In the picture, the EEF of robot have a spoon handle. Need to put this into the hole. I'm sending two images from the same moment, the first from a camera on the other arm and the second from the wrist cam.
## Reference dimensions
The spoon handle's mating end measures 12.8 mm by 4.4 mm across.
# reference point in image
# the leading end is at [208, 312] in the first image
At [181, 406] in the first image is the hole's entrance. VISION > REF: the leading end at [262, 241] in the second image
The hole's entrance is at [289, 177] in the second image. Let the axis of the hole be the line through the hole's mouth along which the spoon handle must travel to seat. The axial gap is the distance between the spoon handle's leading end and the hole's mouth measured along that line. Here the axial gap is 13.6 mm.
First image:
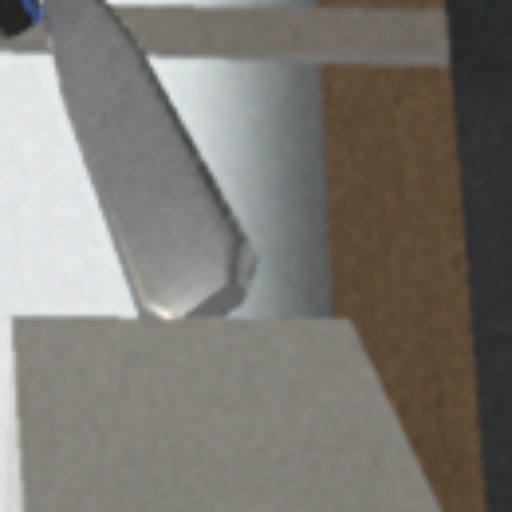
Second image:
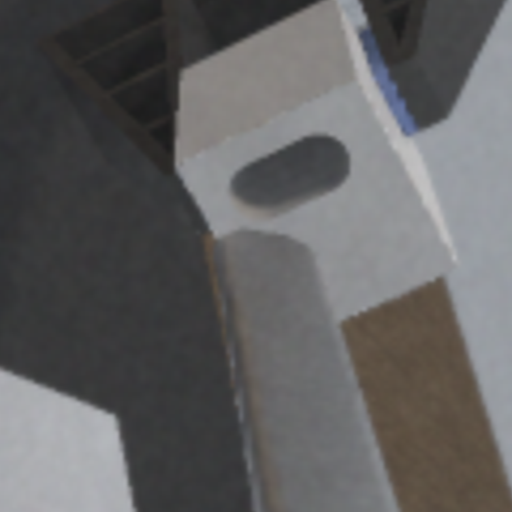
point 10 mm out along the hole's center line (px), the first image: [163, 332]
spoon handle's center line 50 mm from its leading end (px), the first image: [109, 90]
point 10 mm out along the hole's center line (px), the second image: [293, 210]
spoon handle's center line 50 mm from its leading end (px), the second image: [321, 486]
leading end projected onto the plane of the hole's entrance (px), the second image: [259, 195]
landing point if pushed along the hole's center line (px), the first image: [239, 411]
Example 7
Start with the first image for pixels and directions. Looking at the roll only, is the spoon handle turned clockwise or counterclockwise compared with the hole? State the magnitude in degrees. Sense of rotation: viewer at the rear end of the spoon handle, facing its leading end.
clockwise, 39°
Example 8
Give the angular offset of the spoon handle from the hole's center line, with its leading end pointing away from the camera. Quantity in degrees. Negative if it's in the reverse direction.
0
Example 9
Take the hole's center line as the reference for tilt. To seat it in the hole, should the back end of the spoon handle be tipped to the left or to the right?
right
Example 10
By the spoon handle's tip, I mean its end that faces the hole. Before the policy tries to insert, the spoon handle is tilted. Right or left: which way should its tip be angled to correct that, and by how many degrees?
Left, 4 degrees
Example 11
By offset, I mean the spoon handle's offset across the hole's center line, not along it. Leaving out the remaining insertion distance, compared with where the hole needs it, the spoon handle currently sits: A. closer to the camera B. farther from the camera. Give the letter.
B
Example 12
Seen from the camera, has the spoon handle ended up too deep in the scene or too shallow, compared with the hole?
Too deep
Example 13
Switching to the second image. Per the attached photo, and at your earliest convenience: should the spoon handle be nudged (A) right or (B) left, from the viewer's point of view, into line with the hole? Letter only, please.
A
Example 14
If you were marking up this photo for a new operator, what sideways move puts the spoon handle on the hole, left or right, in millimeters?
Right, 4.2 mm
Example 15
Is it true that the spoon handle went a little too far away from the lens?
Yes
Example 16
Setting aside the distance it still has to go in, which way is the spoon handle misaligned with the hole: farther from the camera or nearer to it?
Farther
